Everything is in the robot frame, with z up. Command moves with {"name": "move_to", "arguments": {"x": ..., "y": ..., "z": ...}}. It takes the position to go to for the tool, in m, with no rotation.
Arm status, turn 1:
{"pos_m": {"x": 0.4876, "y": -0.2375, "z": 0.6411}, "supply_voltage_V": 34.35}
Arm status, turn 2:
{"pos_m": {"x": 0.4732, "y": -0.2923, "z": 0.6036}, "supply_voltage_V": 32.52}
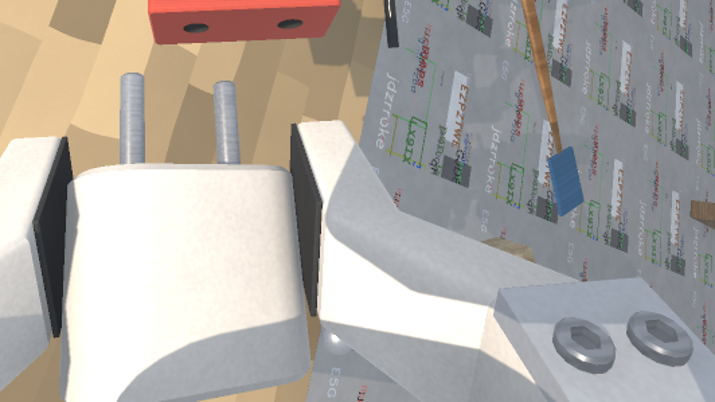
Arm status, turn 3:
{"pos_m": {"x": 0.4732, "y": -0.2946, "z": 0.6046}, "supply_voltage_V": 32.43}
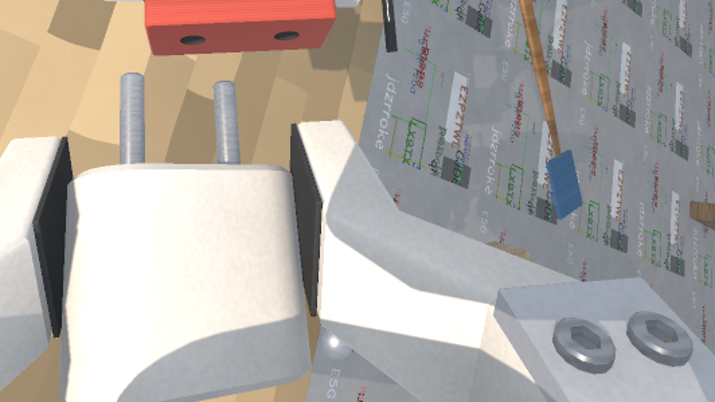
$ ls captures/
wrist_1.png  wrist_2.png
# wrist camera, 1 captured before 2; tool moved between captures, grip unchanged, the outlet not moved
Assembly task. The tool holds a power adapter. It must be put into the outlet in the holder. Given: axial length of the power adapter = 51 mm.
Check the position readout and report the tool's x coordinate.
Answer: 0.4732 m
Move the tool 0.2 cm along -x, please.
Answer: {"name": "move_to", "arguments": {"x": 0.4712, "y": -0.2946, "z": 0.6046}}
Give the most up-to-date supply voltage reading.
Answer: 32.43 V
